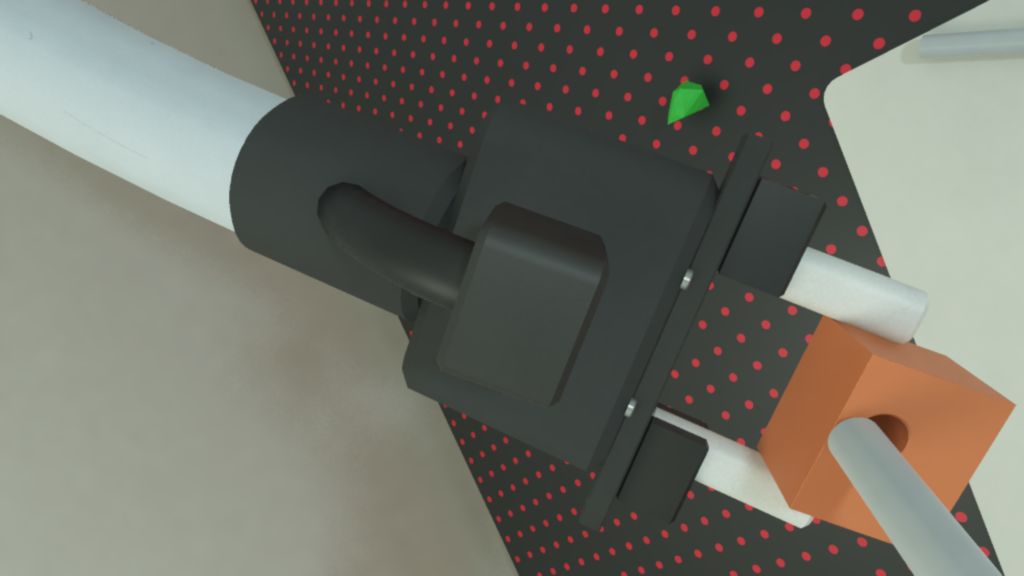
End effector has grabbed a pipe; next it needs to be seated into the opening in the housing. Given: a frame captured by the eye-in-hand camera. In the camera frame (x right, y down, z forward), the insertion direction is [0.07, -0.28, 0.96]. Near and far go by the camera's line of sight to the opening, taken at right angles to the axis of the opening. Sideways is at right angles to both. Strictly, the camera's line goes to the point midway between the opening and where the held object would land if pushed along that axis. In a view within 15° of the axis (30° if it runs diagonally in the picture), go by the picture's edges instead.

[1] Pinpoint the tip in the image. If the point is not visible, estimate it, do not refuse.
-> (854, 439)
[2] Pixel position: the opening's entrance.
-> (881, 439)
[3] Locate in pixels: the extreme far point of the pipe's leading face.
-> (868, 455)
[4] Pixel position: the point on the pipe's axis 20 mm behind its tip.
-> (901, 502)
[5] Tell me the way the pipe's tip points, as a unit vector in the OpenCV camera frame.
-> [0.03, -0.37, 0.93]
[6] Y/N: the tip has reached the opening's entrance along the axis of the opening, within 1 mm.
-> Yes
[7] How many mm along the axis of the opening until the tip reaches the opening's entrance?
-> 0.7 mm
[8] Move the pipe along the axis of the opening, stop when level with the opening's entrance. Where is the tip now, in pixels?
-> (853, 437)
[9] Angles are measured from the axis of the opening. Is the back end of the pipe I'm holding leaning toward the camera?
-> No.
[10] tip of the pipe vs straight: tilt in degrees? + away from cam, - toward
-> -6°
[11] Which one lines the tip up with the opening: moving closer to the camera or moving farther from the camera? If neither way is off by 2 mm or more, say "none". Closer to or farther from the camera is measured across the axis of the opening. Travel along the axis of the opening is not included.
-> Farther
